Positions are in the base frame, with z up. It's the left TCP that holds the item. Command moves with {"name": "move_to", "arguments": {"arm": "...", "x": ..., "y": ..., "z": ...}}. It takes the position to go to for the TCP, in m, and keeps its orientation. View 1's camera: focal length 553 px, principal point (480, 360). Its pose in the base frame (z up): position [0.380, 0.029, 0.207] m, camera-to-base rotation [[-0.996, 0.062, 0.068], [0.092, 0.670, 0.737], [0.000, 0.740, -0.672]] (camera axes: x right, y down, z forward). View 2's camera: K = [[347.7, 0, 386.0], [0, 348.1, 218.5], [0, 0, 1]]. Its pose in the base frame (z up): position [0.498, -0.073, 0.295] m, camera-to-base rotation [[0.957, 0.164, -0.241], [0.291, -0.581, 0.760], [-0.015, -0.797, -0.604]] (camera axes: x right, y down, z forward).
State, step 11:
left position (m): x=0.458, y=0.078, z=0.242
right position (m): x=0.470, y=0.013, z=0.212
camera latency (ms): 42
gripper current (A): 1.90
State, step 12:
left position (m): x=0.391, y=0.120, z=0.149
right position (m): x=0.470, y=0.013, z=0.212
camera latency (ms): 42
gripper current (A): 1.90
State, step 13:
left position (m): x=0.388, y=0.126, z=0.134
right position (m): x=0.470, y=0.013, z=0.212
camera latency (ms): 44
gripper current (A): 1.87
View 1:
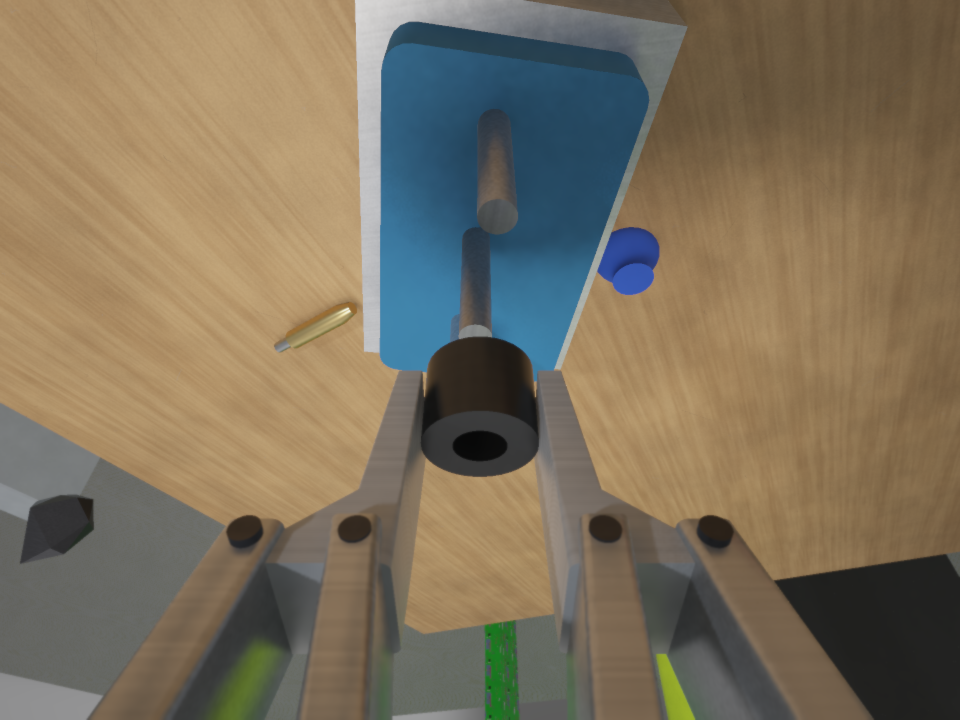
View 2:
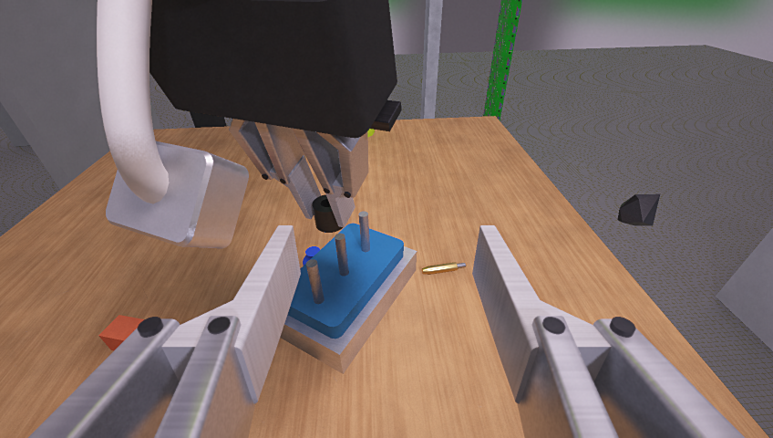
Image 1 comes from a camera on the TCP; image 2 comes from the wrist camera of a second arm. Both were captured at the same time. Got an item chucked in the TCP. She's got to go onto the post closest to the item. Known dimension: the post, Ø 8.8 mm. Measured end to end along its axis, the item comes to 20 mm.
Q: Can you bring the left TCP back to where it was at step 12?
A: {"name": "move_to", "arguments": {"arm": "left", "x": 0.391, "y": 0.120, "z": 0.149}}
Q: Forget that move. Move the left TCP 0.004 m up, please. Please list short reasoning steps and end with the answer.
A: Now at x=0.388, y=0.126, z=0.134
Move by x=0.000, y=0.000, z=0.004
x: 0.388 + 0.000 = 0.388
y: 0.126 + 0.000 = 0.126
z: 0.134 + 0.004 = 0.138
=> {"name": "move_to", "arguments": {"arm": "left", "x": 0.388, "y": 0.126, "z": 0.138}}
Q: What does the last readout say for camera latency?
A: 44 ms
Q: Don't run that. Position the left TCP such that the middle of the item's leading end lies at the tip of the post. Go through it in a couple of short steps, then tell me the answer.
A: Now at x=0.388, y=0.126, z=0.134
Move by x=0.002, y=0.008, z=-0.020
x: 0.388 + 0.002 = 0.390
y: 0.126 + 0.008 = 0.134
z: 0.134 - 0.020 = 0.114
=> {"name": "move_to", "arguments": {"arm": "left", "x": 0.390, "y": 0.134, "z": 0.114}}
